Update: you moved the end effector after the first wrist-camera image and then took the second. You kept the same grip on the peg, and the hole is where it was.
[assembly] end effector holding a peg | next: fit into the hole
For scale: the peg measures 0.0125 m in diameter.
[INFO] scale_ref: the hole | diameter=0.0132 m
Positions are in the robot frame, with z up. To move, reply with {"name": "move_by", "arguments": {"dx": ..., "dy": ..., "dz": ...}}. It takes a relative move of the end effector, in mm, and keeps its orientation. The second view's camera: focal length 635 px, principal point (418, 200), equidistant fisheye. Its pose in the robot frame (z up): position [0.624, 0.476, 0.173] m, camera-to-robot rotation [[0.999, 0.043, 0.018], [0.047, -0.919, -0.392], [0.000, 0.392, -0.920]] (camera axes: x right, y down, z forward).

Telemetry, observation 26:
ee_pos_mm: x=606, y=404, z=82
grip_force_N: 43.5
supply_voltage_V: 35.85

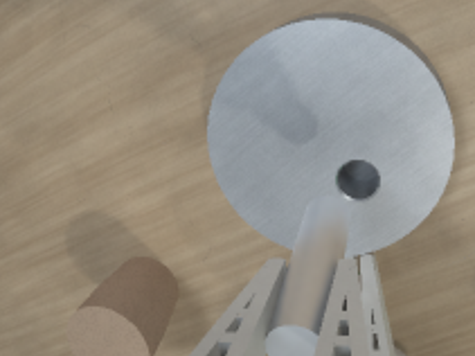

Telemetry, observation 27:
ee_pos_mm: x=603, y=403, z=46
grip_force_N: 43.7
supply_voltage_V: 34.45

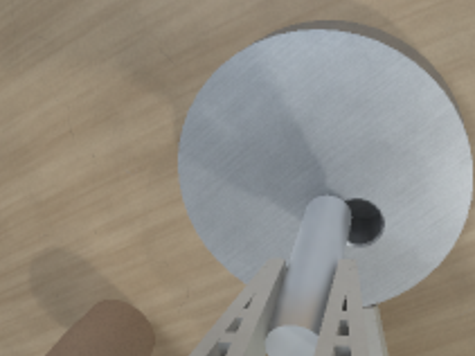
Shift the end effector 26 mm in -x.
{"name": "move_by", "arguments": {"dx": -26, "dy": 0, "dz": 0}}
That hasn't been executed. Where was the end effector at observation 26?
x=606, y=404, z=82
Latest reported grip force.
43.7 N
